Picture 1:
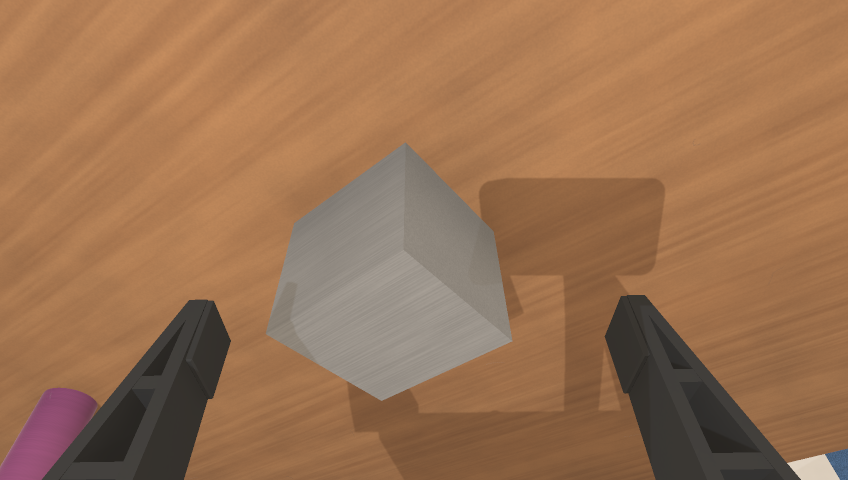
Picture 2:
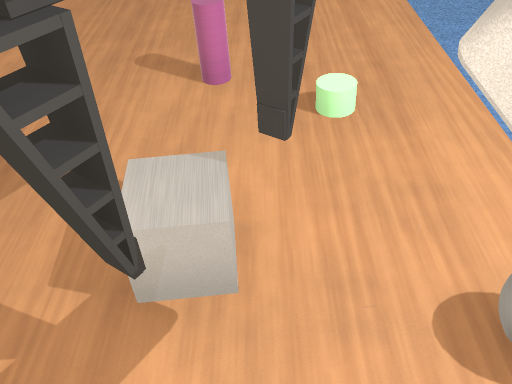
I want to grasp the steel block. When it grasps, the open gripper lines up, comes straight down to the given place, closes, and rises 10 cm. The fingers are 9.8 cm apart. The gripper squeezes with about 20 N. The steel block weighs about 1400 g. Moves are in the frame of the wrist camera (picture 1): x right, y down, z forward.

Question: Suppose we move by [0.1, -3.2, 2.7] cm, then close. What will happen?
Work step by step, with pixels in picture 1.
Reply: Open fingertips: [259, 200] and [581, 197]
Their height above the table: 3.3 cm
Way in: clear.
The fingers overlap it by 2.1 cm from their tips.
They meet a corner or a slope.
That's too steep for friction to hold.
Answer: It slips out as the fingers close.

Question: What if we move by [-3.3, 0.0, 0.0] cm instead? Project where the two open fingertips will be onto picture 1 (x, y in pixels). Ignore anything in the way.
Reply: [92, 320] and [482, 316]

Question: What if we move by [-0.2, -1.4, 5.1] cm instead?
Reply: [275, 256] and [553, 253]

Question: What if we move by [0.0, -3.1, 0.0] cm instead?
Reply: [223, 197] and [611, 194]
